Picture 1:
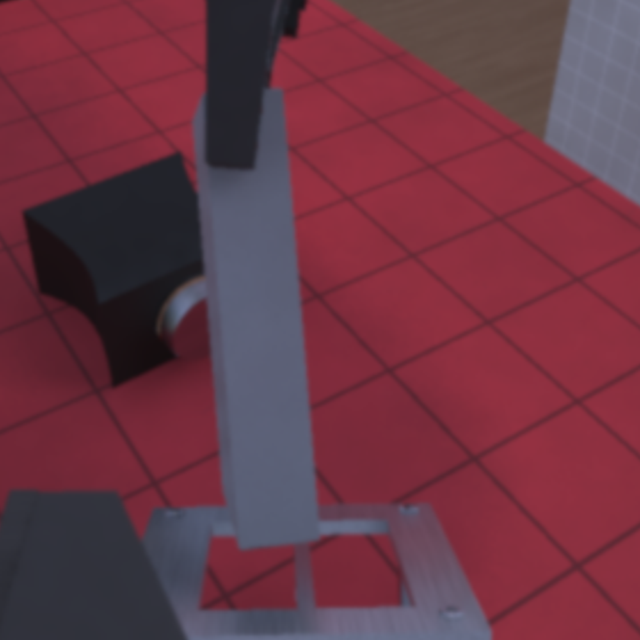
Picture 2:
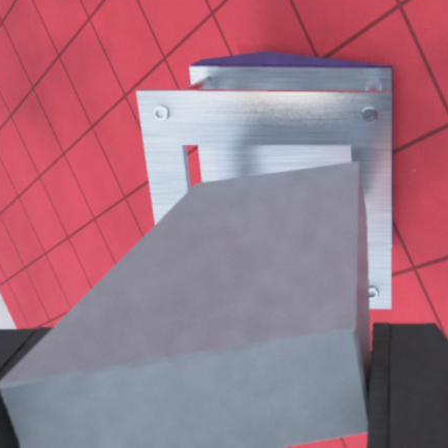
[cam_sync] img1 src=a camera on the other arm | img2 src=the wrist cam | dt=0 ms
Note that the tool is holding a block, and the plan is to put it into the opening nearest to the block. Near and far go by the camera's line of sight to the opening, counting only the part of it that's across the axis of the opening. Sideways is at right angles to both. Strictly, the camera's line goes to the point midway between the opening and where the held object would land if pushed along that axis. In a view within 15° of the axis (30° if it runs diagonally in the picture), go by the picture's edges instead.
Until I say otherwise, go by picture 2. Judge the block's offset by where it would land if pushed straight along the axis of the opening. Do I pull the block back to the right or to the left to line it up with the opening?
left
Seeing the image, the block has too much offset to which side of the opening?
The right
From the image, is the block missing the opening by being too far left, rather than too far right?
No
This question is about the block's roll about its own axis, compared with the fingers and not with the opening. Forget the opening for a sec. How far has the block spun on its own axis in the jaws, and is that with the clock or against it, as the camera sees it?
7.3 degrees against the clock
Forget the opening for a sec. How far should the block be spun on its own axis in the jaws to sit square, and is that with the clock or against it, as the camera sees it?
7.3 degrees with the clock
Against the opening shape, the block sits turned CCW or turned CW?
CCW
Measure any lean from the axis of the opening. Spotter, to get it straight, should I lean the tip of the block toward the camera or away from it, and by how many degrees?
Toward the camera, 5.0°
